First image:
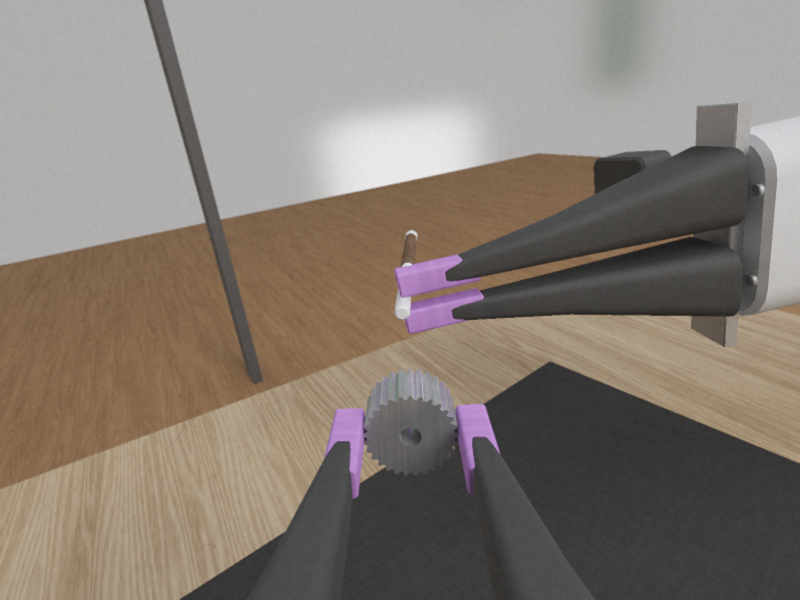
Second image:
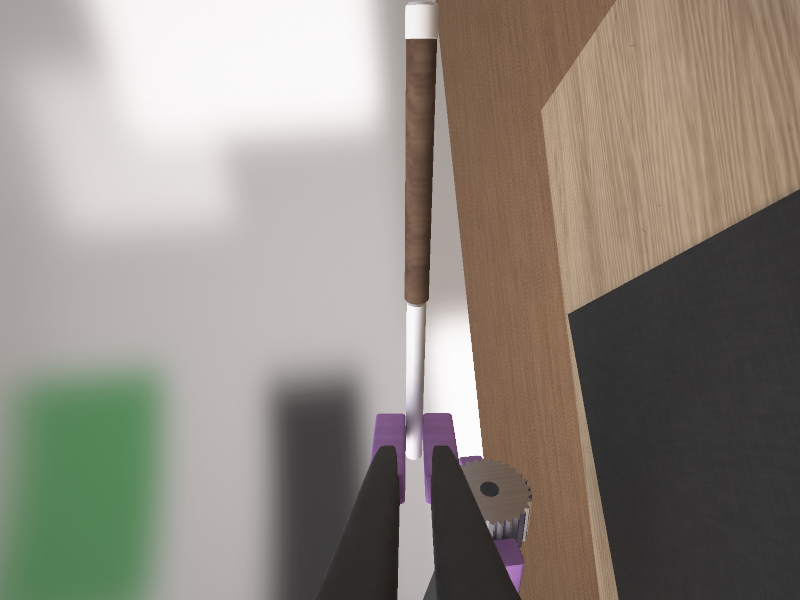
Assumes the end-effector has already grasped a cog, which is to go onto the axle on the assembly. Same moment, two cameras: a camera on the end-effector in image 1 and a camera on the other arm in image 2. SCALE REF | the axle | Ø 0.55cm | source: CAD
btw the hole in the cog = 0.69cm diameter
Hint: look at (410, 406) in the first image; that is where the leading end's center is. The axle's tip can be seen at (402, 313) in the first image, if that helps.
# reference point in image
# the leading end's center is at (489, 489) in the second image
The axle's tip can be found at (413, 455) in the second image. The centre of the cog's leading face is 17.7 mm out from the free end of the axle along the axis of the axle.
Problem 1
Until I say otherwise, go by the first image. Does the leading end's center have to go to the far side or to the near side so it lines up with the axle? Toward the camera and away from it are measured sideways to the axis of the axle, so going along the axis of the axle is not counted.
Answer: near side
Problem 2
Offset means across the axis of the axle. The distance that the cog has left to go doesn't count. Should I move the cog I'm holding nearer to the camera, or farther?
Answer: I should move it nearer.
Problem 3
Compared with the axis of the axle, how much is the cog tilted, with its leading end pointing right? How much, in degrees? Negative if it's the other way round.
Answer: -2.2
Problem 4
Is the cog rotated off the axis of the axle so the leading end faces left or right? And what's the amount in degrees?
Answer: left, 2.2°
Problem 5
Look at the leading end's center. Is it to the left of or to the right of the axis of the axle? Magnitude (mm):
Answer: right, 5.4 mm
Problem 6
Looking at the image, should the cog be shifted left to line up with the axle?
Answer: Yes
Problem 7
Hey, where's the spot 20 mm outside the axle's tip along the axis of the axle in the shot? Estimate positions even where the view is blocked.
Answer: (399, 336)
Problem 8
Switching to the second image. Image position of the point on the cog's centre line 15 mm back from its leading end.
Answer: (487, 518)
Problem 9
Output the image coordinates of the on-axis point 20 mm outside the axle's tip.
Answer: (412, 496)
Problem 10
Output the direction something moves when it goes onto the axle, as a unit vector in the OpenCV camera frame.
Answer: [0.00, -0.89, -0.46]
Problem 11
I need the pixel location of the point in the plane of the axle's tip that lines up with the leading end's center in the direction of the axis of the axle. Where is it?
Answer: (494, 452)
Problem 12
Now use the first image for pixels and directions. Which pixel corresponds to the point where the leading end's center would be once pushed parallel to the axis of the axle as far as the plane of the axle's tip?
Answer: (411, 380)
